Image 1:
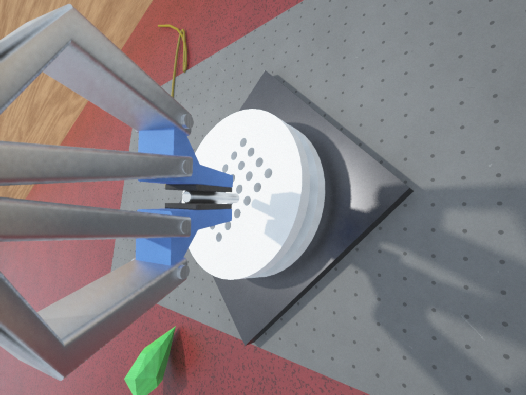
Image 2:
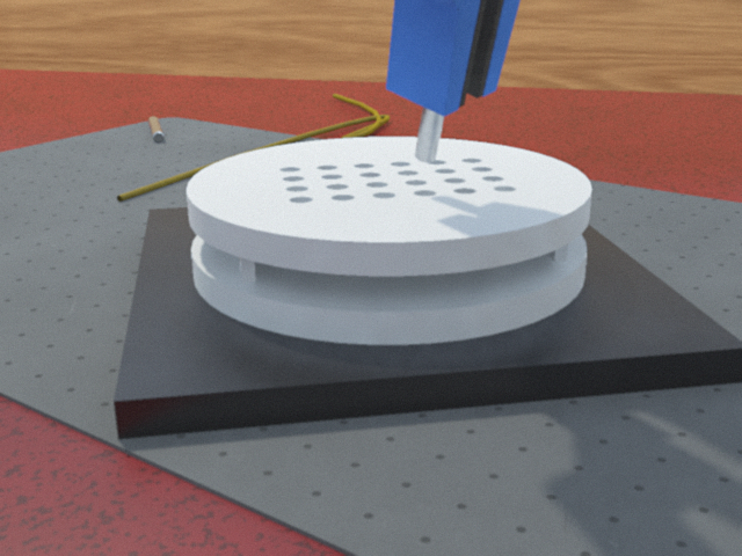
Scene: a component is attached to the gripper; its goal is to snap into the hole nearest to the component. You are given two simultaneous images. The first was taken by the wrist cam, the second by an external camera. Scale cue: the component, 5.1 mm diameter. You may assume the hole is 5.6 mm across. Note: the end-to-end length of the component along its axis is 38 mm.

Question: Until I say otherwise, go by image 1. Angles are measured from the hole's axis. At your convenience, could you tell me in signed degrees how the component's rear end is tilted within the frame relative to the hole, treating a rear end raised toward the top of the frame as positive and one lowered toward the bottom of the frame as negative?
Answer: -6°
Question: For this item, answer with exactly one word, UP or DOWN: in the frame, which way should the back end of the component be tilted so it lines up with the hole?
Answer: UP
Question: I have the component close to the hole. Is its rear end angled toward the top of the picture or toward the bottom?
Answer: Bottom
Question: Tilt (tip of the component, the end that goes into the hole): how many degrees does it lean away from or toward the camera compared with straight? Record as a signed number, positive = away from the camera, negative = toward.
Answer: 18°
